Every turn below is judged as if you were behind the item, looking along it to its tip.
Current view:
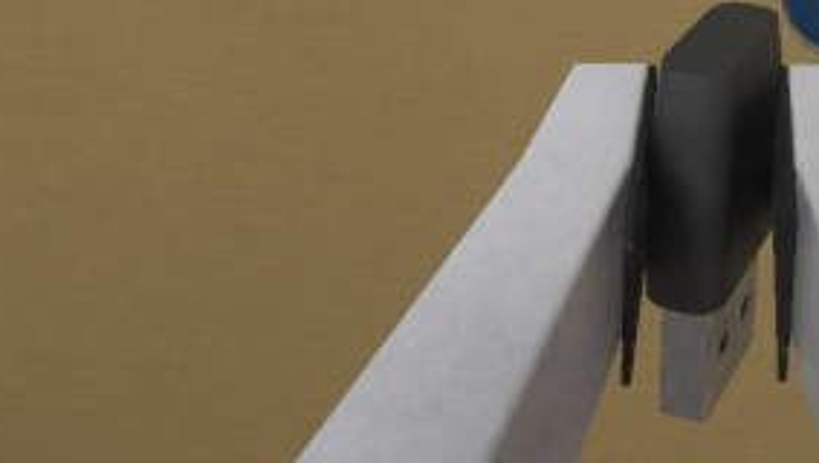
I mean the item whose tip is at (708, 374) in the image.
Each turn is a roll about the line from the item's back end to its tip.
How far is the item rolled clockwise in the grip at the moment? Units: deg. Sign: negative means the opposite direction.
+20.8

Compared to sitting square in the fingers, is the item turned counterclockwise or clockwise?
Clockwise
